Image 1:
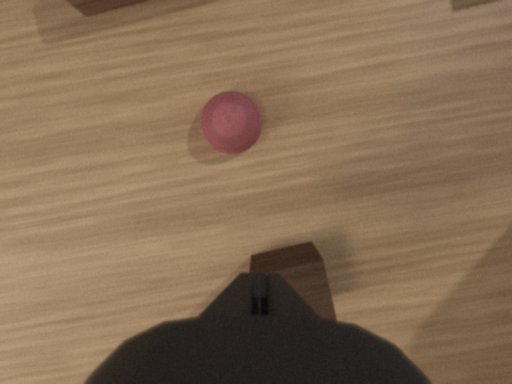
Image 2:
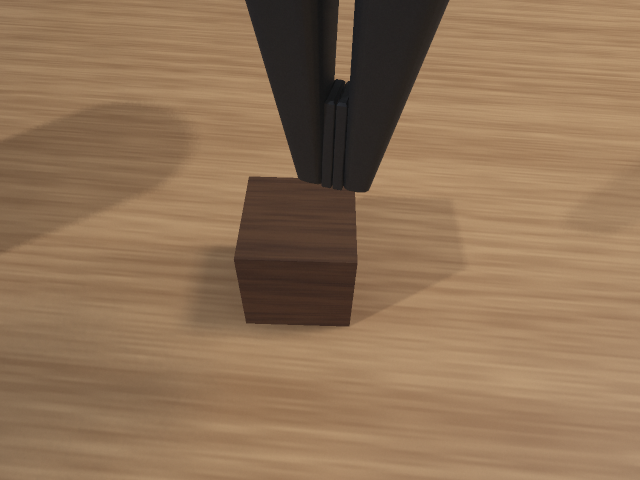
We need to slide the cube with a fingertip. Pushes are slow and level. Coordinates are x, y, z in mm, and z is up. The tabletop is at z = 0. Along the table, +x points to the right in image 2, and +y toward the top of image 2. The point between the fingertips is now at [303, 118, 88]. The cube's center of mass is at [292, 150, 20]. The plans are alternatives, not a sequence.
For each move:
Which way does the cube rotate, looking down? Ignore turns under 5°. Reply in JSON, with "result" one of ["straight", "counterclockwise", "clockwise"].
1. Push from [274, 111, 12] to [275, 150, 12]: {"result": "clockwise"}
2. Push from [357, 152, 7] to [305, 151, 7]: {"result": "straight"}
